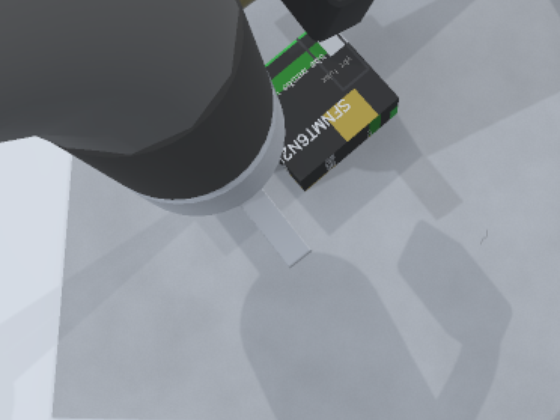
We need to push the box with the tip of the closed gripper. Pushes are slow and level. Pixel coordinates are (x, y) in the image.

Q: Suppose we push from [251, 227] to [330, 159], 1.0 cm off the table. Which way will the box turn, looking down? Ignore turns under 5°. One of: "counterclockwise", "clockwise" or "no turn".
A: counterclockwise
